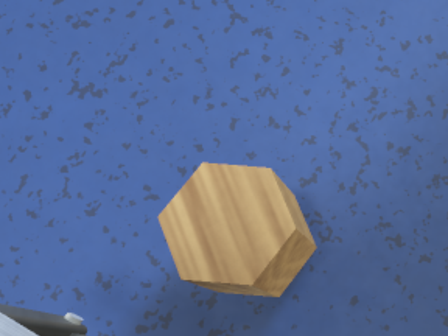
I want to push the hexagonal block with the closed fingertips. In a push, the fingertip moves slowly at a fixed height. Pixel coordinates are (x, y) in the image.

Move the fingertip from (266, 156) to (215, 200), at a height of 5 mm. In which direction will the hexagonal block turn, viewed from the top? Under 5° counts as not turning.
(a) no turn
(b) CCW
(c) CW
b
